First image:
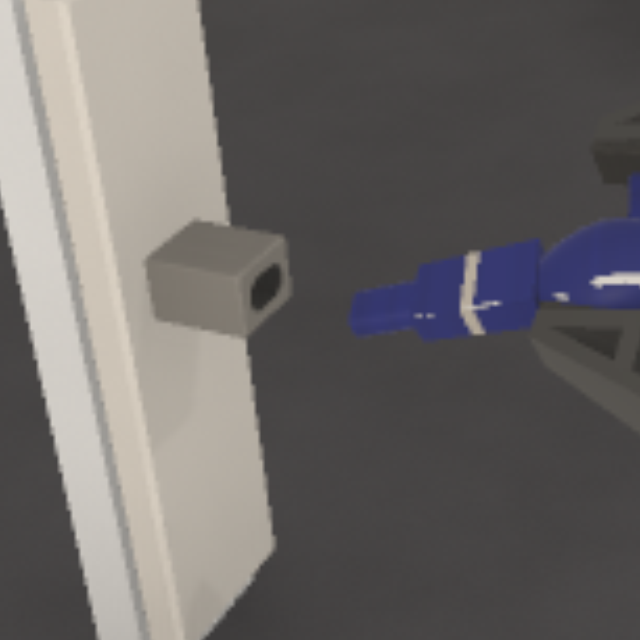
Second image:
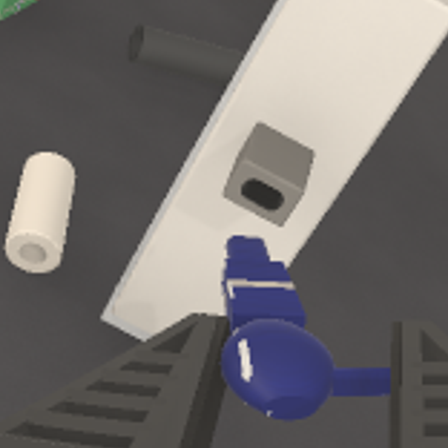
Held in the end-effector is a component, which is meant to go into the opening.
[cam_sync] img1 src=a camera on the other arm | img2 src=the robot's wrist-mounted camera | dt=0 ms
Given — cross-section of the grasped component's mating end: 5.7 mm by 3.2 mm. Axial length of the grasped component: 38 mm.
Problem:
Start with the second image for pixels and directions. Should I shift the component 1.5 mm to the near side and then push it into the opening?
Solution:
Not yet. Tilt the component's tail end 15 deg left and 13 deg to the far side, pivoting on its leading end. Turn it 19 deg clockwise, as seen from its tail end. Then make that move, and push it straight in.

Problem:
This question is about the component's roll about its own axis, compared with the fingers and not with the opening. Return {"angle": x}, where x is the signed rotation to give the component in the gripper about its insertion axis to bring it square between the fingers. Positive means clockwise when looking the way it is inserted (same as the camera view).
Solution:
{"angle": -11}
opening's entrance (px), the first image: (266, 287)
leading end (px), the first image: (357, 314)
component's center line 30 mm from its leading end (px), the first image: (609, 269)
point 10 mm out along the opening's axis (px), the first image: (342, 302)
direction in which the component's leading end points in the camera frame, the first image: [-0.93, 0.17, 0.32]
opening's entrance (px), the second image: (262, 194)
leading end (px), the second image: (245, 245)
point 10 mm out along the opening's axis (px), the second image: (250, 231)
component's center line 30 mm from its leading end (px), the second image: (277, 365)
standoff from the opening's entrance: 11.6 mm
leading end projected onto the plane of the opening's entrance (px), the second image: (259, 202)
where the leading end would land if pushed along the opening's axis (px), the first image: (268, 296)
